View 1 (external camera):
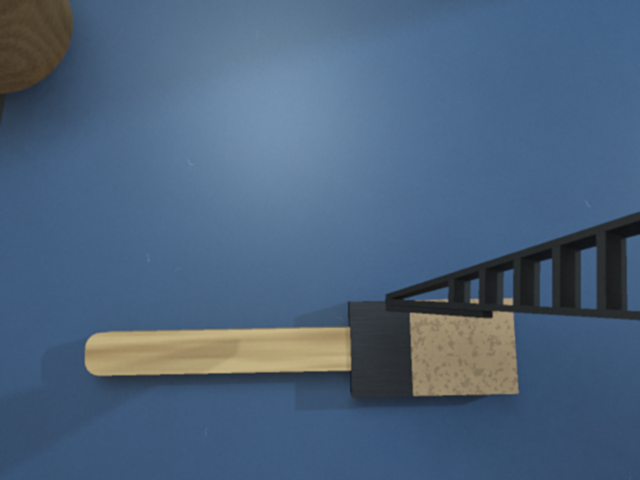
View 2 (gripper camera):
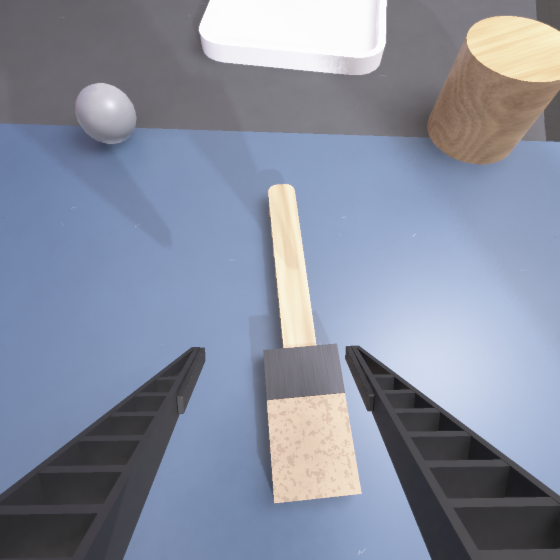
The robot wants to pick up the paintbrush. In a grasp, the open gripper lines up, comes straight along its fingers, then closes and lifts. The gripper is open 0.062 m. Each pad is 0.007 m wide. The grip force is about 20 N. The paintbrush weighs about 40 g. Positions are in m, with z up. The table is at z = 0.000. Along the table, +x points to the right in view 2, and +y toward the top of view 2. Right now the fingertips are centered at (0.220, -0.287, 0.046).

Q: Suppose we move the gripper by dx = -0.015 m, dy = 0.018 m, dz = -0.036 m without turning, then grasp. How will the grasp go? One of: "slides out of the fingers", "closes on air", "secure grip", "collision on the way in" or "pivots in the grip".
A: collision on the way in
